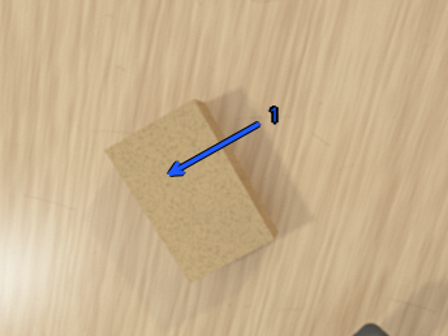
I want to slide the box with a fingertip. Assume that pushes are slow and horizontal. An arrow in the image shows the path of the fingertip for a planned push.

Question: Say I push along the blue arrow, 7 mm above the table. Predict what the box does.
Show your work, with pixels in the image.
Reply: The push goes from (257, 124) to (170, 173).
In the image, it goes mostly left.
The center of mass is at (197, 193).
The push's line passes above the center of mass.
Pushing left, above the center of mass, turns it counterclockwise.
Answer: It slides, and turns counterclockwise by about 40° (seen from above).
